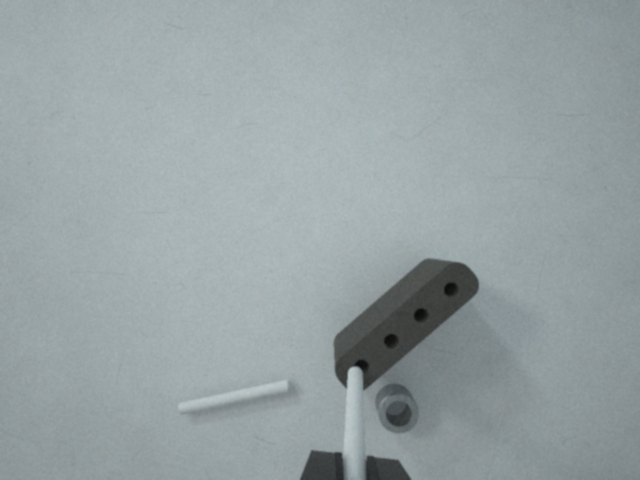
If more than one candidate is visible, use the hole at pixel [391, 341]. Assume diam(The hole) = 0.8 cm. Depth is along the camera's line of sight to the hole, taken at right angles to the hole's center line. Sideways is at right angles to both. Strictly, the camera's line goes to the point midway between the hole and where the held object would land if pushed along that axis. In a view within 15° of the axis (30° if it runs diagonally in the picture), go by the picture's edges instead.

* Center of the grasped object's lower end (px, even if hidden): (355,373)
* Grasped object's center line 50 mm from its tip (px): (354,433)
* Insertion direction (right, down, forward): [0.03, 0.01, 1.00]
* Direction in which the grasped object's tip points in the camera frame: [0.11, -0.05, 0.99]
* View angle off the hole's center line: 20 degrees
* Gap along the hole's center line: 0.003 m
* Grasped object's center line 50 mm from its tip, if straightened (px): (366,426)
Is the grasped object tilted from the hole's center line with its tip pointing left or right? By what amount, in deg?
Right, 6 degrees
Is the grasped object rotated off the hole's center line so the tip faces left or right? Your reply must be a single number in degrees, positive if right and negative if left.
6
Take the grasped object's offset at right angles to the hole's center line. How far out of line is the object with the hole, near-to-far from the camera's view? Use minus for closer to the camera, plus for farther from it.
+8 mm
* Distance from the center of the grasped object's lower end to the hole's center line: 0.025 m
